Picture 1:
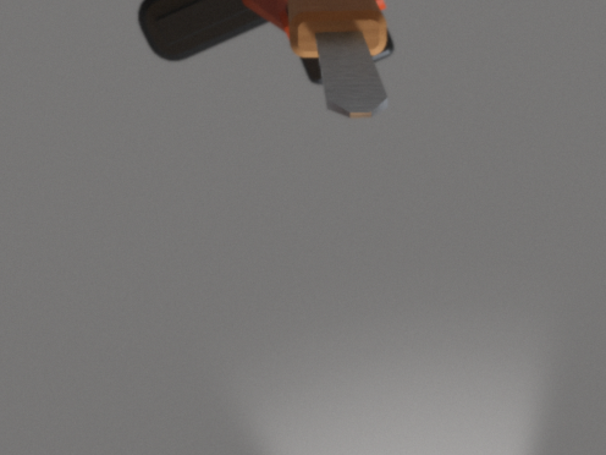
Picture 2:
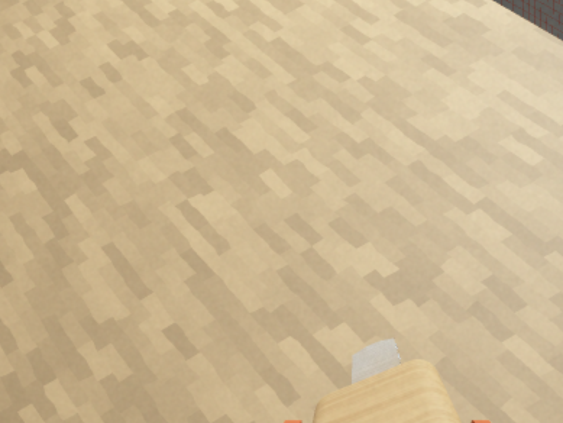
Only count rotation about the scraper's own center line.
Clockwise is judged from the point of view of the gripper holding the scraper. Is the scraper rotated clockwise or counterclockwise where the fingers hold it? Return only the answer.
Counterclockwise
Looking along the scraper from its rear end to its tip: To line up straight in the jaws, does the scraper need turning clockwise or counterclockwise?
Clockwise
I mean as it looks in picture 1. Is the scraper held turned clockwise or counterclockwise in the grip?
Clockwise
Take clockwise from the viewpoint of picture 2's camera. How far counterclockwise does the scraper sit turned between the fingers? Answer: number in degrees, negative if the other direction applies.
22.4
